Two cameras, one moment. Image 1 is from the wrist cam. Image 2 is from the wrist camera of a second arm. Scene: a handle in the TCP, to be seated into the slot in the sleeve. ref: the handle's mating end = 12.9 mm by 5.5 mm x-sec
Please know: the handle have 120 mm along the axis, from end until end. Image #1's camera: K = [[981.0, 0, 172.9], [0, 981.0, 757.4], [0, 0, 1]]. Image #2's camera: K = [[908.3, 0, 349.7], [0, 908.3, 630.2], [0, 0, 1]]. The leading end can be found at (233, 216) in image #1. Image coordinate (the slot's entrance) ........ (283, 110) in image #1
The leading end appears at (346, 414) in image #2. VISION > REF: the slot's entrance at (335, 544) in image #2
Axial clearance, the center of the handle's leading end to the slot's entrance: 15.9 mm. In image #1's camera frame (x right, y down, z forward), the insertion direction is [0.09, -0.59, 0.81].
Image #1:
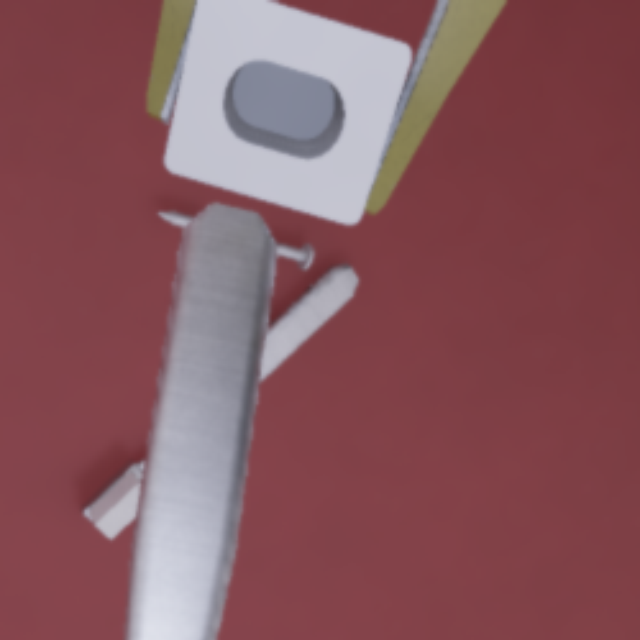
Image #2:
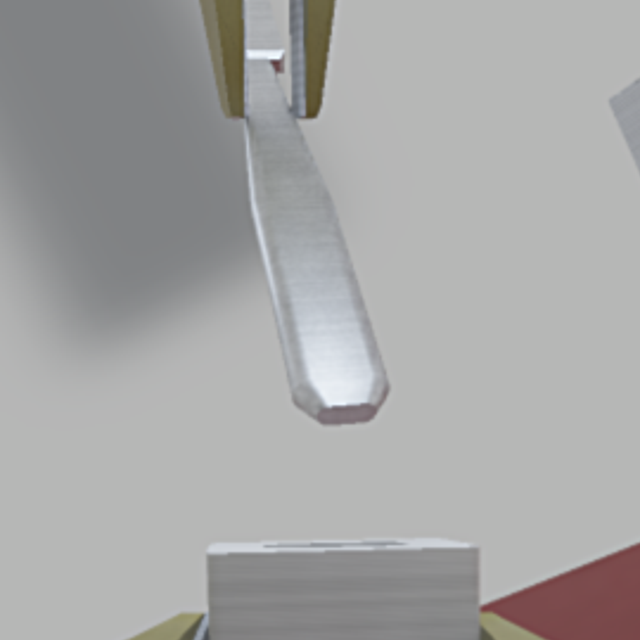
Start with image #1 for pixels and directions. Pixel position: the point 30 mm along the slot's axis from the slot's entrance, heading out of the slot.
(284, 125)
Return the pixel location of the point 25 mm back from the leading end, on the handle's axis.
(207, 388)
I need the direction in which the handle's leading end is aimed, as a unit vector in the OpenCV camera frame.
[0.14, -0.97, 0.18]
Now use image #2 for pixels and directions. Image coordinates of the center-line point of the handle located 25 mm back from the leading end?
(315, 294)
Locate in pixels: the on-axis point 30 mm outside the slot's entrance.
(330, 275)
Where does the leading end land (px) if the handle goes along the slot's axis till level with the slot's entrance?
(349, 539)
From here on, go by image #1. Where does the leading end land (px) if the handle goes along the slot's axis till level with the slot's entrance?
(238, 201)
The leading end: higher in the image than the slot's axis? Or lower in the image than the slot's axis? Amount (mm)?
Lower, 11 mm
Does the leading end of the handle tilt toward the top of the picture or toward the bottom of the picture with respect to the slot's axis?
Up
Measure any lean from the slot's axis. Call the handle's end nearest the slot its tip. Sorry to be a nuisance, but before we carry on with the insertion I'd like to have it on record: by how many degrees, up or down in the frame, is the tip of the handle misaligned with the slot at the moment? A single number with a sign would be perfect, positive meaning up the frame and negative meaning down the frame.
+43°
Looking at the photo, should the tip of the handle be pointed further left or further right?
It should be pointed further left.
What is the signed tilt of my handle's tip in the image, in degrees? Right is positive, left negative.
4°
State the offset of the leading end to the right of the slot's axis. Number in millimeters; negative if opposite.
-6
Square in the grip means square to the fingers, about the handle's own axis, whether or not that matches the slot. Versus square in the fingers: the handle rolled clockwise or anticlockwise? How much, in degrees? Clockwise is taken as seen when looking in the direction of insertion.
Clockwise, 6°
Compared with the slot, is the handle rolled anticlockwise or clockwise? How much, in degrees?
Anticlockwise, 1°
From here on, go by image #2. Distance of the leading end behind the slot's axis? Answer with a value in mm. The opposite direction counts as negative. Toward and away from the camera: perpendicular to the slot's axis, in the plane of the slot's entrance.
12
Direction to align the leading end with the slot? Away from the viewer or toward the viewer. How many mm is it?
Toward, 12 mm
